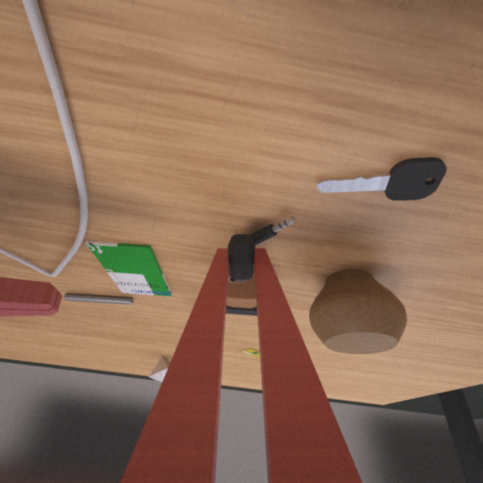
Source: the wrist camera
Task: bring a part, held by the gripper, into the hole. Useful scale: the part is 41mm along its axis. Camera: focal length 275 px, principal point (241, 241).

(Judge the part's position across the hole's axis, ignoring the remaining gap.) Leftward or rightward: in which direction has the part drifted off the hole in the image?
Rightward
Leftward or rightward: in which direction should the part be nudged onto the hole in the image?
Leftward
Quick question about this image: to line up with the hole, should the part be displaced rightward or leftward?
It should be displaced leftward.
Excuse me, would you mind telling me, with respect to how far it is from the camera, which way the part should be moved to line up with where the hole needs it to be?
Farther from the camera
